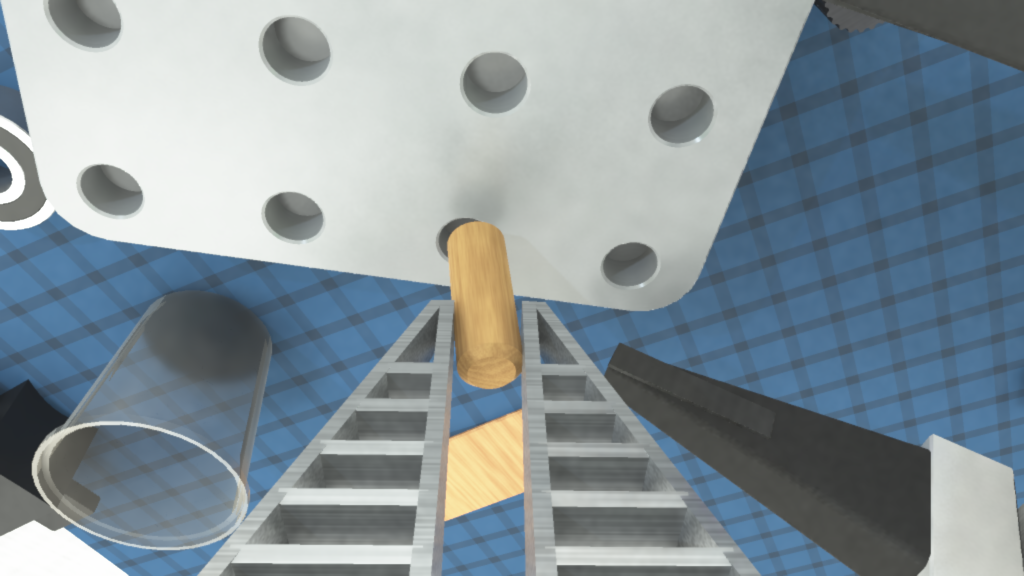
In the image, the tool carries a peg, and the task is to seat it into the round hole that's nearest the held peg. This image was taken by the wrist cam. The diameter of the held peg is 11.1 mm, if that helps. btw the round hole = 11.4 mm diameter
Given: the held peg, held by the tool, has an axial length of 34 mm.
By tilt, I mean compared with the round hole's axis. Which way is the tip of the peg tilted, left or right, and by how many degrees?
Left, 6 degrees
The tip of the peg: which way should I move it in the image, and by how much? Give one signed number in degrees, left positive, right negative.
-6°
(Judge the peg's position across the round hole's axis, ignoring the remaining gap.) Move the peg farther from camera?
Yes
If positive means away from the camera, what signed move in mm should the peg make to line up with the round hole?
+4.8 mm
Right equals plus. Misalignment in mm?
1.7 mm
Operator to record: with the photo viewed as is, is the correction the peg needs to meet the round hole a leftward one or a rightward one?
Leftward
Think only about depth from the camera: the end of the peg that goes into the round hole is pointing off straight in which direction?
Toward the camera
